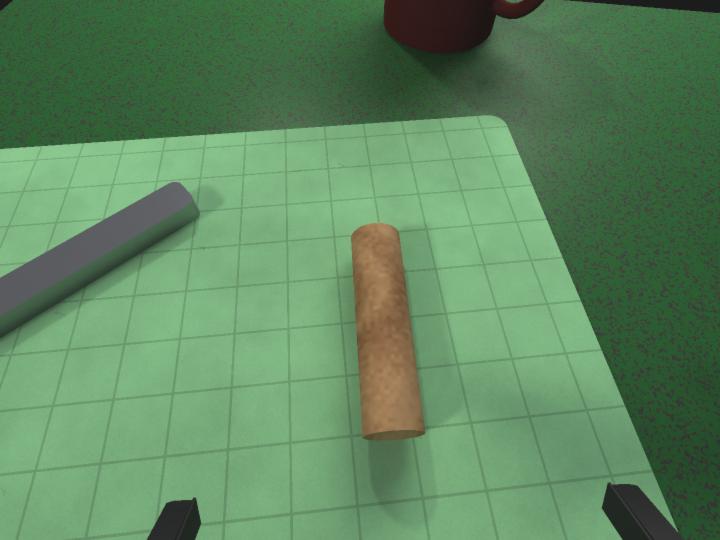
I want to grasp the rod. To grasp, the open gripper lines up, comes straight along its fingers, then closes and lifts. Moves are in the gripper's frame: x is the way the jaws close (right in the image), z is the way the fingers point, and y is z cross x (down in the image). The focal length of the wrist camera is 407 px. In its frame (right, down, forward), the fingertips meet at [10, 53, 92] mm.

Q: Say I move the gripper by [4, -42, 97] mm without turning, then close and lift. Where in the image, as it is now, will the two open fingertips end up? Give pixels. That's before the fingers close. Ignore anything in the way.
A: [275, 225] and [495, 220]

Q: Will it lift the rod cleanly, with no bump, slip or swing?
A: No

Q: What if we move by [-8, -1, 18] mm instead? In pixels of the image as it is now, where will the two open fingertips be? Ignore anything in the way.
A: [191, 449] and [535, 437]

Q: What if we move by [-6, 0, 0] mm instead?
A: [172, 511] and [578, 496]

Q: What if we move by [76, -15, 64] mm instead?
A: [464, 315] and [712, 307]

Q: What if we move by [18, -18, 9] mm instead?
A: [277, 412] and [670, 399]
